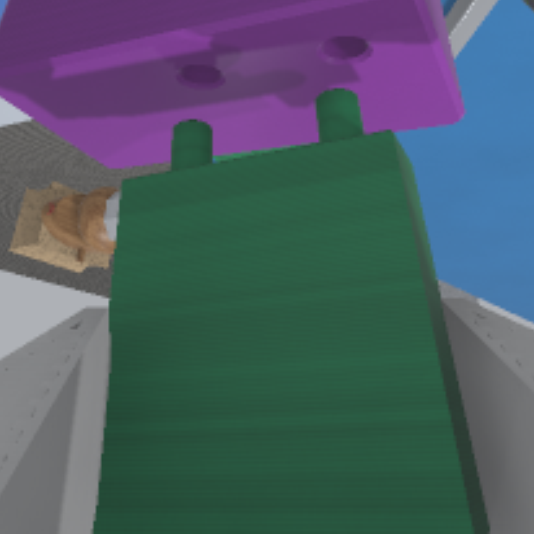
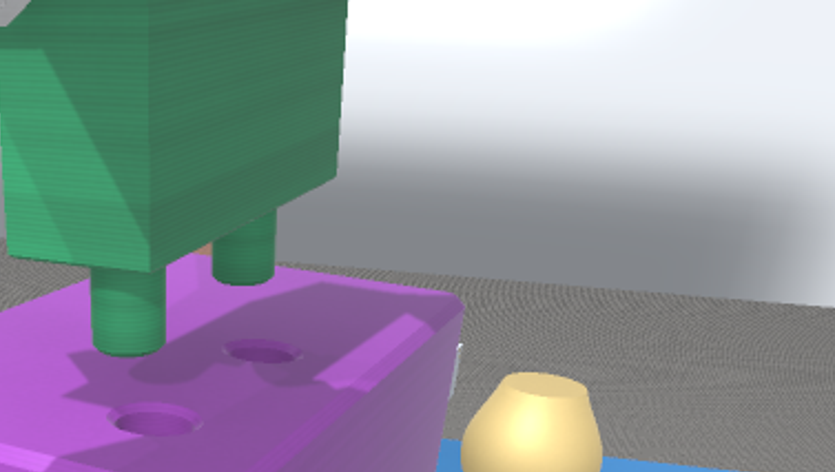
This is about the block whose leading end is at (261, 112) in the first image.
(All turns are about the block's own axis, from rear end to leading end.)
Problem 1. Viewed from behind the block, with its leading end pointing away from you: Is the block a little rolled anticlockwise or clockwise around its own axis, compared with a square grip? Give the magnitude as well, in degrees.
Anticlockwise, 23°

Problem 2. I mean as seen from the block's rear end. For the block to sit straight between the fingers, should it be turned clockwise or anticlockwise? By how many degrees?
Clockwise, 23°

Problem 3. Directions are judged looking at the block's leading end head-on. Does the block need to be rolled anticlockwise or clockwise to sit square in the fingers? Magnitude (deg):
Anticlockwise, 23°
